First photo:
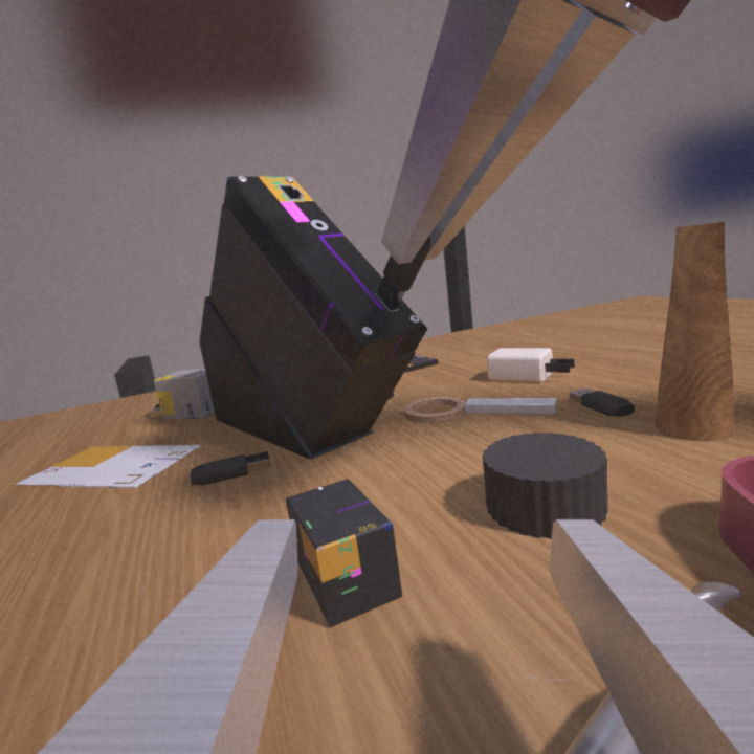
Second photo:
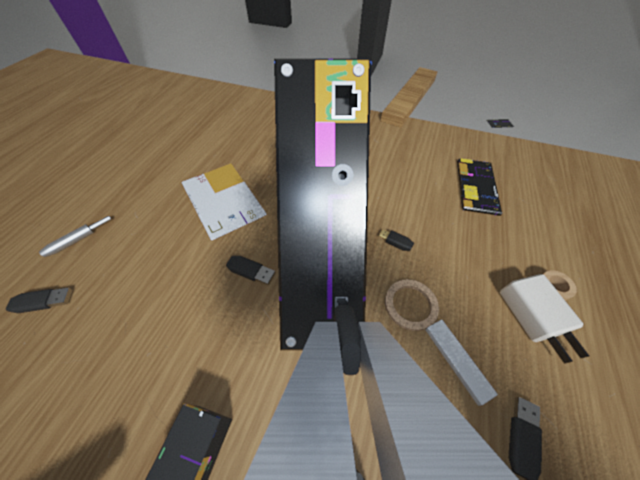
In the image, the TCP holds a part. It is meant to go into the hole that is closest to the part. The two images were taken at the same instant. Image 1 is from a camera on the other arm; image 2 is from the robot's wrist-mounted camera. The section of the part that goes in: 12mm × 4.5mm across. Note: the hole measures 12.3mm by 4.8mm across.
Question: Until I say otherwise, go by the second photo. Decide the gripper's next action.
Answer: It's lined up and straight, so push it straight in.
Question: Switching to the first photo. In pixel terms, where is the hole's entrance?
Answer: (386,301)
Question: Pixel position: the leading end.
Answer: (386,301)
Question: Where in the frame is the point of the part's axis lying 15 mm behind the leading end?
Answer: (398,276)
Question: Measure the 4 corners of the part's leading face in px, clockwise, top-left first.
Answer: (375,293), (382,292), (397,309), (390,310)
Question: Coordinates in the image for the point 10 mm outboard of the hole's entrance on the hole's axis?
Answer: (394,285)
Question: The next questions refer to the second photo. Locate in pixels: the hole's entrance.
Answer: (341,310)
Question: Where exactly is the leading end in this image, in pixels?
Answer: (341,310)
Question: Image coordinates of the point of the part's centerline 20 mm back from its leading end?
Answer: (345,330)
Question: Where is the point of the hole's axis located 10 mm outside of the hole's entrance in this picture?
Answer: (343,319)
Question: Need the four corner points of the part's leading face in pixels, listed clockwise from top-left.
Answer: (336,297), (346,297), (346,323), (336,323)
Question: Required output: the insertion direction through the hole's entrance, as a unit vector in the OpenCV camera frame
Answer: [0.00, -0.13, 0.99]
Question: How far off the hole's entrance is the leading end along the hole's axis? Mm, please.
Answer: 0.2 mm
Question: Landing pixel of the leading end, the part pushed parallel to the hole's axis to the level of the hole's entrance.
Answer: (341,310)
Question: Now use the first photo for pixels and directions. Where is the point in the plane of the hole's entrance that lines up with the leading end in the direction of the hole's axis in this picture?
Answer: (386,301)
